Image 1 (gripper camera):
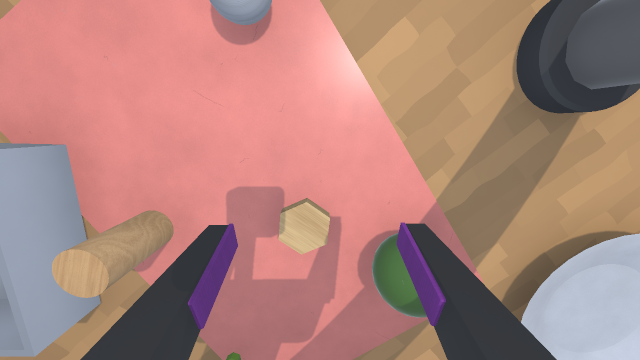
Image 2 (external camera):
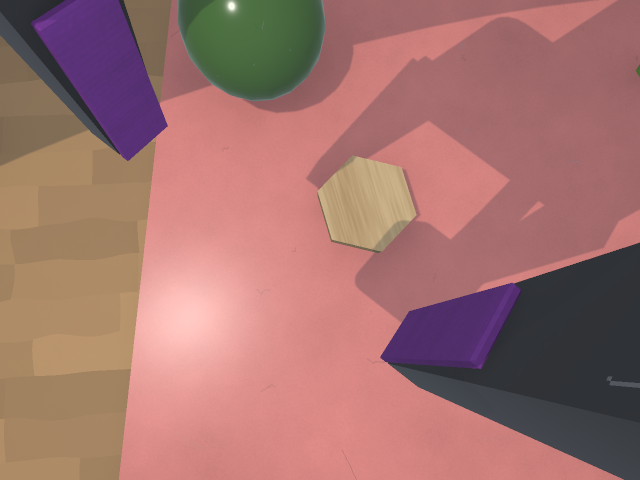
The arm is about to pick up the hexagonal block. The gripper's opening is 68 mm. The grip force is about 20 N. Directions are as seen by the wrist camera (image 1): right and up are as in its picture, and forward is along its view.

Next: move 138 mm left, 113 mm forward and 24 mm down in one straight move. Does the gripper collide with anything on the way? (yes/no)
yes
